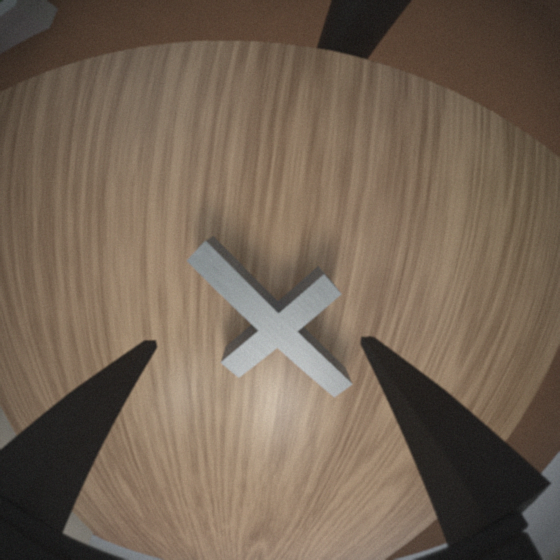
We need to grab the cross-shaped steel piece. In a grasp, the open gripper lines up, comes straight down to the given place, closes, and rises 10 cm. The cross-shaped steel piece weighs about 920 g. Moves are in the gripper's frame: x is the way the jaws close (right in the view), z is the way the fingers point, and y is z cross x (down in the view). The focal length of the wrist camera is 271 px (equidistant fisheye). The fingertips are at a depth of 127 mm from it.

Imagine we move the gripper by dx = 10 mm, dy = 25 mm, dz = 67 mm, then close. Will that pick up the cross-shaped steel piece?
Yes

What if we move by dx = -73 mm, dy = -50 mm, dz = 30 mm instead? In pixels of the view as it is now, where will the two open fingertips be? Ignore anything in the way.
(69, 246) and (214, 234)

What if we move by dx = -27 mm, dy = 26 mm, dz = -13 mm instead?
(116, 393) and (308, 401)
